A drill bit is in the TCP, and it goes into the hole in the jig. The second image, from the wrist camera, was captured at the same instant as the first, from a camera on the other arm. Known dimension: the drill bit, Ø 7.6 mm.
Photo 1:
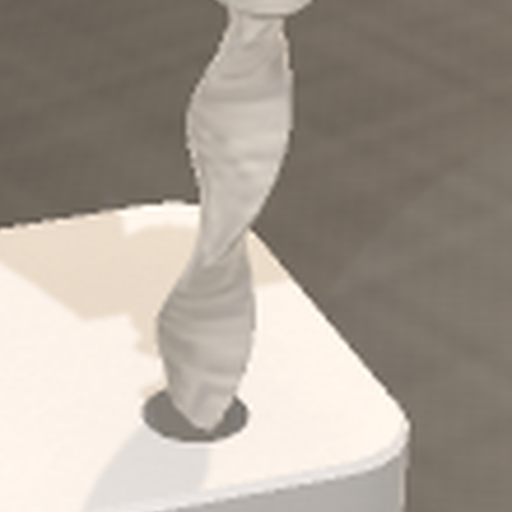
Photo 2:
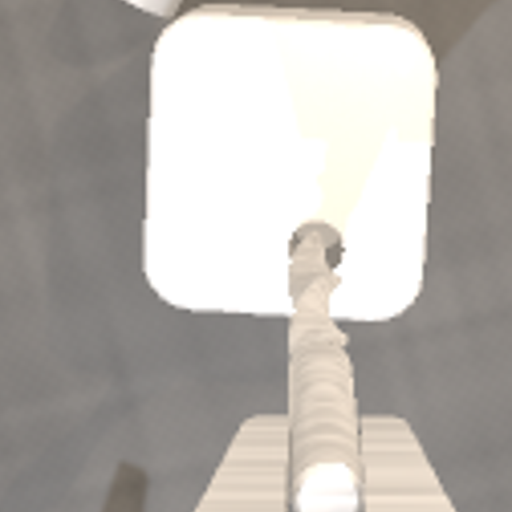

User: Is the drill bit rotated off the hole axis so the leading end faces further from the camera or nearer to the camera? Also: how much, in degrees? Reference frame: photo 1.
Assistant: 5° further

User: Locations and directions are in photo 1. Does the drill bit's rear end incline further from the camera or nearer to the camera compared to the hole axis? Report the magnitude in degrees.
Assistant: 5° nearer

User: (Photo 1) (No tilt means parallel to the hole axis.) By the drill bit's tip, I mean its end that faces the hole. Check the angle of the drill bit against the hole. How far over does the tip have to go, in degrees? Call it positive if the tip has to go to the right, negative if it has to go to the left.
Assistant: +6°

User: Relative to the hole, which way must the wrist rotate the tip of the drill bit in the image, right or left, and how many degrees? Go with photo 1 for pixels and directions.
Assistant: Right, 6 degrees

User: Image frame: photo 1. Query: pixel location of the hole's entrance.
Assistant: (195, 413)

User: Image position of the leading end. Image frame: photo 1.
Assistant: (193, 399)

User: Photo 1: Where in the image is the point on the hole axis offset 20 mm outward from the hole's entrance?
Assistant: (200, 187)

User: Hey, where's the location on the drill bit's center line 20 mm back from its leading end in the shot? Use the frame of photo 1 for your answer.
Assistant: (227, 186)

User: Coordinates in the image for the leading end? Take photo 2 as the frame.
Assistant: (313, 254)

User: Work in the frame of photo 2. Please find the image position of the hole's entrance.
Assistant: (316, 248)

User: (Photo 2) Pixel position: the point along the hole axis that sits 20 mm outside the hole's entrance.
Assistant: (311, 286)

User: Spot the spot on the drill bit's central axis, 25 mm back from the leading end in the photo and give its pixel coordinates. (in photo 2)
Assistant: (317, 327)

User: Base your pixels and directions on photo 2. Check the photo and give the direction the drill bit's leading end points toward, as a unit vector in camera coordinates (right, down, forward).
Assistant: [-0.03, -0.27, 0.96]

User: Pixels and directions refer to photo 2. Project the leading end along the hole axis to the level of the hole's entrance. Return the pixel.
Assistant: (313, 251)

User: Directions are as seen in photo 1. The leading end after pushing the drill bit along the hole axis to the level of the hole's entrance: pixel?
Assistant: (193, 417)

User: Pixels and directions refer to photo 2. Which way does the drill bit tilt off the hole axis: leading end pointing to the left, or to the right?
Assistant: Left

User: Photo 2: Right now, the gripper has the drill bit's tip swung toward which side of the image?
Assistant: Left

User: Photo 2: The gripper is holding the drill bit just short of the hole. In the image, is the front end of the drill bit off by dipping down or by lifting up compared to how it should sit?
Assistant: up
